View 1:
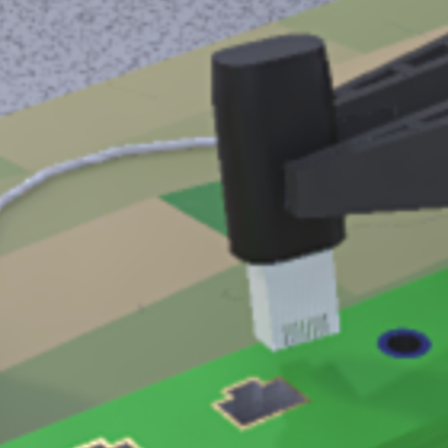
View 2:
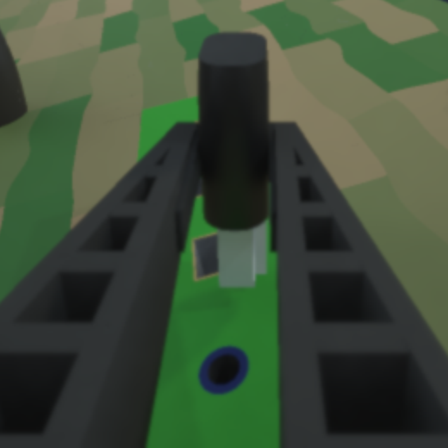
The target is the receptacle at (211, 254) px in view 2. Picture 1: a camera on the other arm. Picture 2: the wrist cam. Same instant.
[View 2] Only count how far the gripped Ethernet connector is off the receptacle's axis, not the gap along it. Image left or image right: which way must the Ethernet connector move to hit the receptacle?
Image left
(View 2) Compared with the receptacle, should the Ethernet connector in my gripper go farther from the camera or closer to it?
It should go farther from the camera.
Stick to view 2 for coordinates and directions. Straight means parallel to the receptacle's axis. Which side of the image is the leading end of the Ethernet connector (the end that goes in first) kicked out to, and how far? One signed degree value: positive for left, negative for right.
11°
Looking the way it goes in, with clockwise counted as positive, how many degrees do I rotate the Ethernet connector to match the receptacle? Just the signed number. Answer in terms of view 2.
-10
